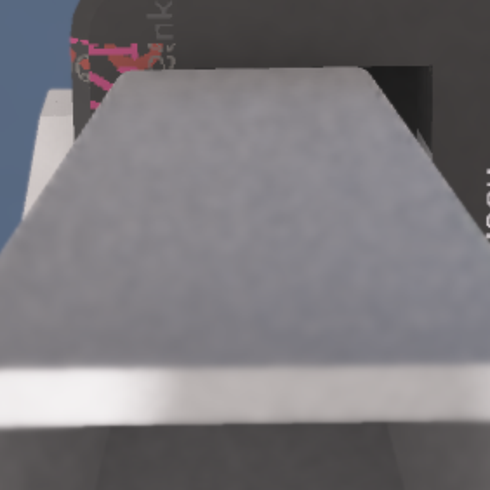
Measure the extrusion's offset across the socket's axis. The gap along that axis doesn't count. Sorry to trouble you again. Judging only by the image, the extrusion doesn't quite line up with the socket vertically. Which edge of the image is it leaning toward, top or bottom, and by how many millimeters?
Top, 0.9 mm
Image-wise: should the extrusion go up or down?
Down
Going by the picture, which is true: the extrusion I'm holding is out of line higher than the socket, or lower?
higher
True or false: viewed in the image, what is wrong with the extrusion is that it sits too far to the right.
False
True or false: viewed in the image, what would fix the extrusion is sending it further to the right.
True
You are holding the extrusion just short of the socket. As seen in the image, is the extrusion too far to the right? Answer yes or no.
No
